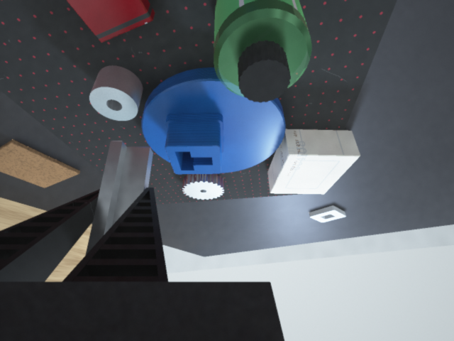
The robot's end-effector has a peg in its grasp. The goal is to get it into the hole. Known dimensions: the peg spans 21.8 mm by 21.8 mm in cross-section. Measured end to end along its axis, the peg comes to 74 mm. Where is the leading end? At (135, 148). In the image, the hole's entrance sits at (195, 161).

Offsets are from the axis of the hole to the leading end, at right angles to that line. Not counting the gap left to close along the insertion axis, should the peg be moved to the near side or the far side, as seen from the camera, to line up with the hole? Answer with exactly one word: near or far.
far
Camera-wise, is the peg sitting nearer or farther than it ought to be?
nearer
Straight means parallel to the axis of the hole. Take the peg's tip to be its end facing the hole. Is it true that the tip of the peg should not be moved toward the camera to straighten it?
Yes
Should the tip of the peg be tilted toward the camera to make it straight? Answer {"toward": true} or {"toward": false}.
{"toward": false}
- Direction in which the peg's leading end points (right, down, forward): [0.01, -0.92, 0.38]
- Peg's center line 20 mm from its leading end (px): (130, 177)
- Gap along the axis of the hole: 2.8 mm
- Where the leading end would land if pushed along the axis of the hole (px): (135, 145)
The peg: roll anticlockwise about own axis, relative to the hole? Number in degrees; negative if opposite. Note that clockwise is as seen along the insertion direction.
-1
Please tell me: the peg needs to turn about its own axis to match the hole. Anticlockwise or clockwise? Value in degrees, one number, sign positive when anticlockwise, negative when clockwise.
+1
